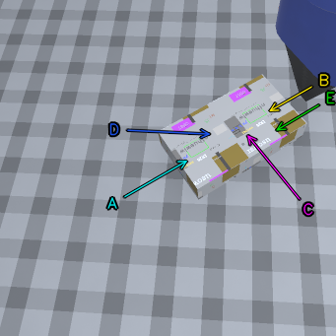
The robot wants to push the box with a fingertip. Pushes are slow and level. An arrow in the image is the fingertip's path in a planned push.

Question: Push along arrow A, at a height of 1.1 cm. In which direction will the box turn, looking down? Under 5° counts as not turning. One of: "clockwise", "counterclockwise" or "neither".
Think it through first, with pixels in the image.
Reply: The push goes from (124, 196) to (186, 161).
In the image, it goes mostly right.
The center of mass is at (231, 134).
The push's line passes through the center of mass.
Pushing right, through the center of mass, slides it with almost no turn.
Answer: neither
